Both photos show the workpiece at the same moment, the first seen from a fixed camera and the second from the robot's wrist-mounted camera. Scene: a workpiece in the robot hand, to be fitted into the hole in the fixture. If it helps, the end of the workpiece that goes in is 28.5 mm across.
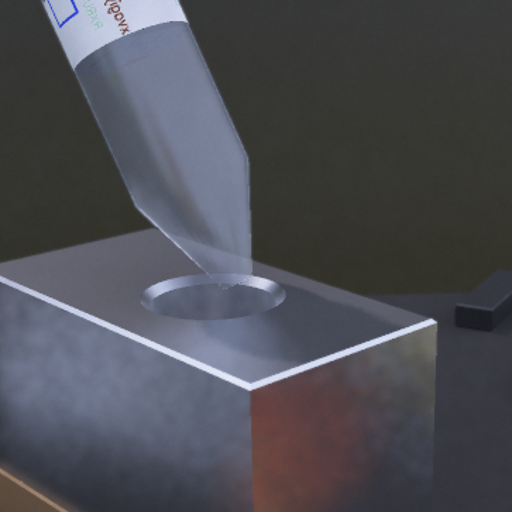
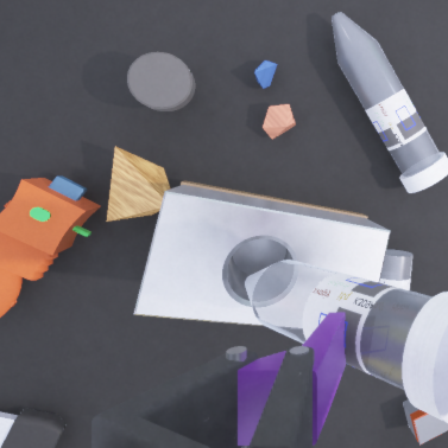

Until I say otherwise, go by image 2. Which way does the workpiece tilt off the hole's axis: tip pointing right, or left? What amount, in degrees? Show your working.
Tip at x=252, y=282
50 mm back along its center line: x=318, y=306
If it were straight, that would be at x=251, y=318
The difference has a component of 68.8 px right
At about 2.82 px/mm, that's 68.8 / 2.82 = 24.4 mm
Its back end leans asin(24.4 / 50) = 29° that way, so its tip points left
Final answer: 29 degrees left
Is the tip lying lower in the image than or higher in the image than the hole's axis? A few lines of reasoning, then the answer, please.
Tip at x=252, y=282, hole at x=261, y=271
Gap along the axis ≈ 2.5 mm
Pushed straight in, it lands at x=252, y=281
Its miss has a component of 8.9 px down in the image
Scale that way ≈ 2.13 px/mm
Offset = 8.9 / 2.13 = 4.2 mm
Final answer: lower
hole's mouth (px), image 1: x=213, y=295
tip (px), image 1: x=238, y=283
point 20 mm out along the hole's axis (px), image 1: x=209, y=212
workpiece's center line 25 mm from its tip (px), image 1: x=193, y=185
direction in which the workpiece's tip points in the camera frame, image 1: [0.41, 0.91, 0.07]
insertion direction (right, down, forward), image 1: [-0.01, 0.93, 0.36]
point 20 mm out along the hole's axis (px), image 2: x=262, y=282
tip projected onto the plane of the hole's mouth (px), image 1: x=238, y=293
